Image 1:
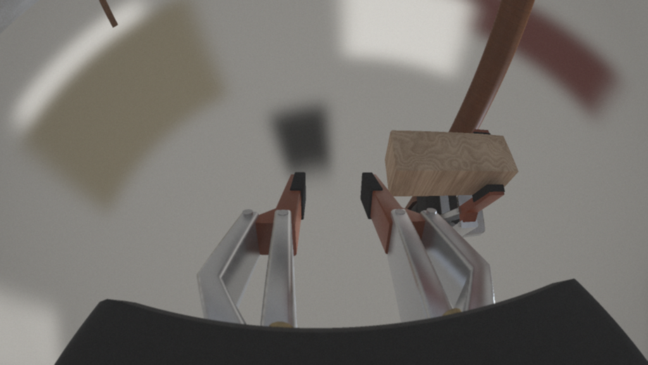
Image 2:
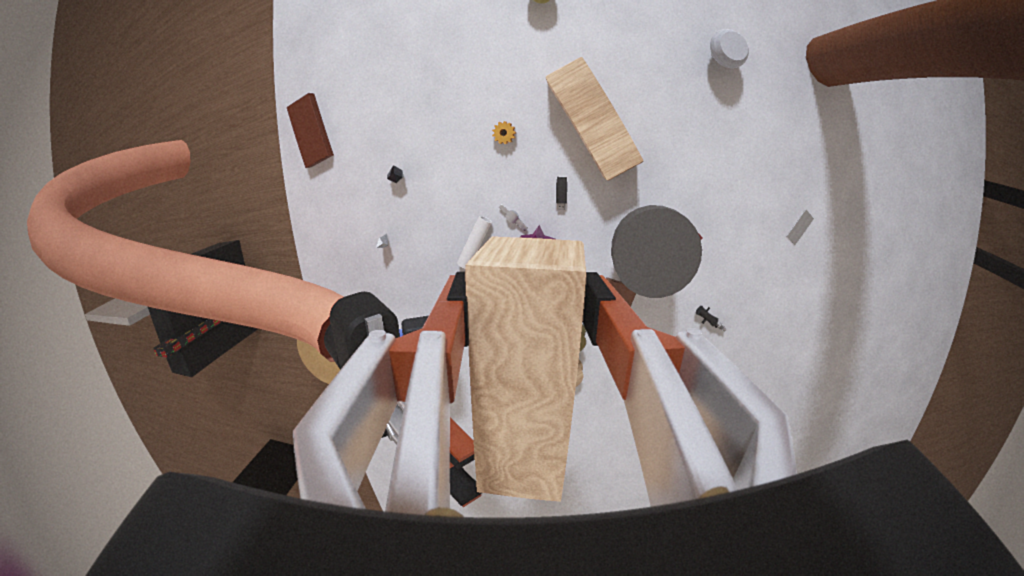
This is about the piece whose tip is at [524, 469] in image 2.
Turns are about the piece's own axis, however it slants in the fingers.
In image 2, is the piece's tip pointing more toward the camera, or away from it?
away
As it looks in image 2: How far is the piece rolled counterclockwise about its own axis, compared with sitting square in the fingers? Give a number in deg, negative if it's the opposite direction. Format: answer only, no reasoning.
-10
